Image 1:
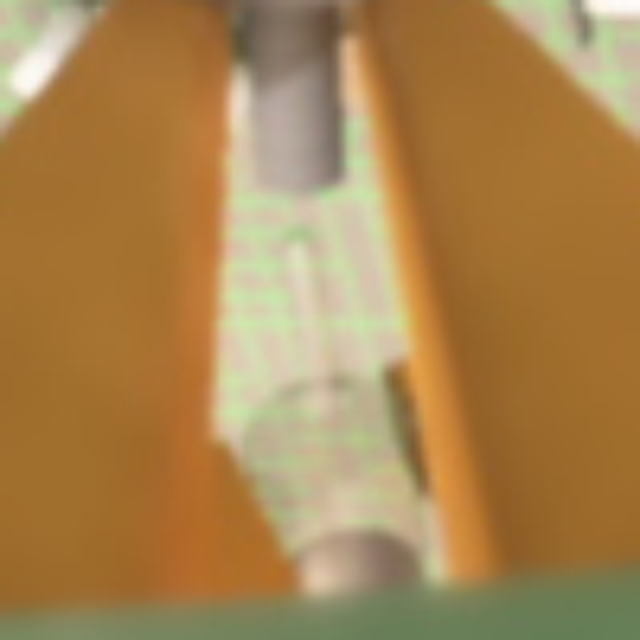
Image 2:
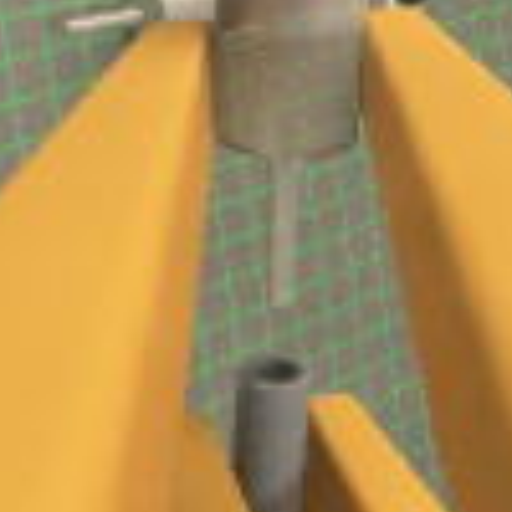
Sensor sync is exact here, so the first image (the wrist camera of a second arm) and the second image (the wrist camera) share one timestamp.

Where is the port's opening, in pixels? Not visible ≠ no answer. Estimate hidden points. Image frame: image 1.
(301, 174)
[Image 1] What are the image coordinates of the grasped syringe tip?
(299, 235)
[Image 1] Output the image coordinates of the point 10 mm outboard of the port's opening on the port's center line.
(306, 260)
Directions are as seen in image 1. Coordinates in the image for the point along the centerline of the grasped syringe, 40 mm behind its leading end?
(346, 564)
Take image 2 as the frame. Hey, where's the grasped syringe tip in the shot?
(279, 300)
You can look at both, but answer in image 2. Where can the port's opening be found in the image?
(274, 369)
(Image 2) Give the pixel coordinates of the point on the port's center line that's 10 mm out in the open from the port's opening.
(280, 292)
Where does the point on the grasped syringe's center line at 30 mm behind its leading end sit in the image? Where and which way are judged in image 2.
(287, 73)
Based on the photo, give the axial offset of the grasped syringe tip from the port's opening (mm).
8.2 mm
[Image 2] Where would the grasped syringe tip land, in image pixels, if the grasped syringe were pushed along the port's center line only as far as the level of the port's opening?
(274, 363)
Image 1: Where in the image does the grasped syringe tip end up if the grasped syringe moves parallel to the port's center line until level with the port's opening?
(295, 165)
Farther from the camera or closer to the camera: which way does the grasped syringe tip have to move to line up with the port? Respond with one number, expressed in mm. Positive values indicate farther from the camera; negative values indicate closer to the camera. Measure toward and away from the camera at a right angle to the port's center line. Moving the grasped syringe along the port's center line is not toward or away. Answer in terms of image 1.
-1.7
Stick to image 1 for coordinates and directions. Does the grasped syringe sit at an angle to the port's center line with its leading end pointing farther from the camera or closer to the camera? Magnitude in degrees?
Farther, 5°
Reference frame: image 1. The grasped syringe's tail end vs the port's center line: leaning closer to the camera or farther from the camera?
Closer
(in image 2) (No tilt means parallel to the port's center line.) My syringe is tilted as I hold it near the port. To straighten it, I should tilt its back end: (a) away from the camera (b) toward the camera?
a
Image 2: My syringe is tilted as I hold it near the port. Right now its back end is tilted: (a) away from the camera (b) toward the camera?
b
